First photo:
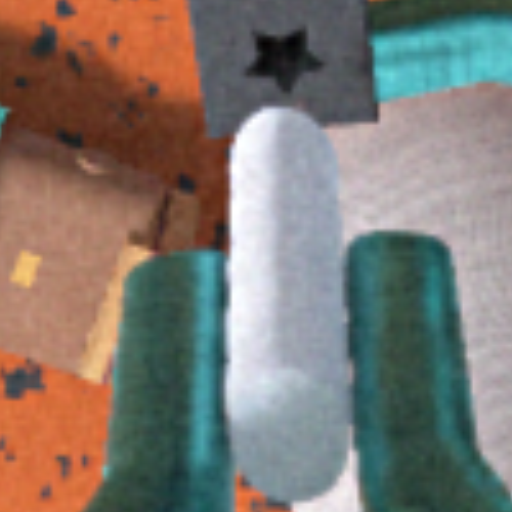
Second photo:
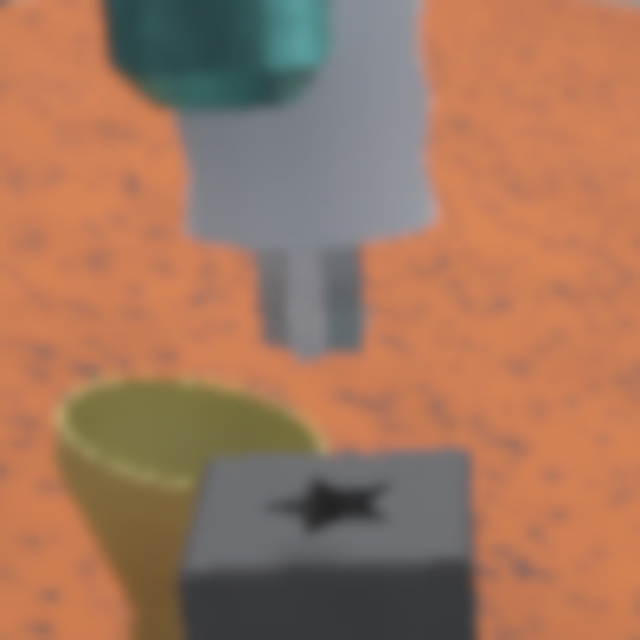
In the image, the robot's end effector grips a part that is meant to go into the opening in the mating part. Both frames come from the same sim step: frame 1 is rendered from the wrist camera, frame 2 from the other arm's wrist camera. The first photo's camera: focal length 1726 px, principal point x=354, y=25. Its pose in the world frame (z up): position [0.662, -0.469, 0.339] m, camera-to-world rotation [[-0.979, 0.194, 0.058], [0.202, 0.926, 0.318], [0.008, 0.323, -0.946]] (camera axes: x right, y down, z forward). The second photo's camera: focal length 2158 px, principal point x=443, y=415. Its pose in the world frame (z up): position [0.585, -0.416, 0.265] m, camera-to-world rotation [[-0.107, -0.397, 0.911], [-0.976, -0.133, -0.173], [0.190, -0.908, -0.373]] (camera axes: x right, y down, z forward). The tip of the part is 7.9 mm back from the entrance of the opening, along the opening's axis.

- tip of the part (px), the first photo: x=285, y=124
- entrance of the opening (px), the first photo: x=284, y=60
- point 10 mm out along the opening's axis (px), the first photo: x=285, y=143
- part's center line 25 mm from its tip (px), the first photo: x=289, y=389
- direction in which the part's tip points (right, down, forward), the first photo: [-0.04, -0.54, 0.84]
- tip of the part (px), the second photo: x=319, y=344
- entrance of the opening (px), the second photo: x=331, y=504
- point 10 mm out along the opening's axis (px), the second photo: x=316, y=299
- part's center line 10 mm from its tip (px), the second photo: x=302, y=126
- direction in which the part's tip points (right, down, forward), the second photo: [0.05, 0.92, 0.39]
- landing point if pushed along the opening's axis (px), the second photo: x=331, y=504
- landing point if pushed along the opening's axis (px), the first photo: x=284, y=60
